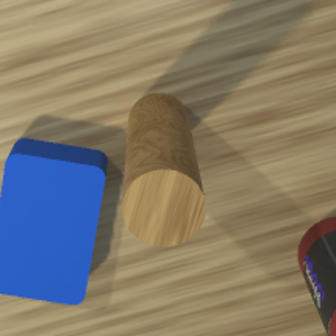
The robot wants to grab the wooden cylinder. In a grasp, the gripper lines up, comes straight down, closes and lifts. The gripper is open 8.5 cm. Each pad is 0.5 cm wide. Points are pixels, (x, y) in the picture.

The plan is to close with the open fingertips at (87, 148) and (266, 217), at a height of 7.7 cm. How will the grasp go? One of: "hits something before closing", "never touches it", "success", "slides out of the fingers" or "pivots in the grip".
success
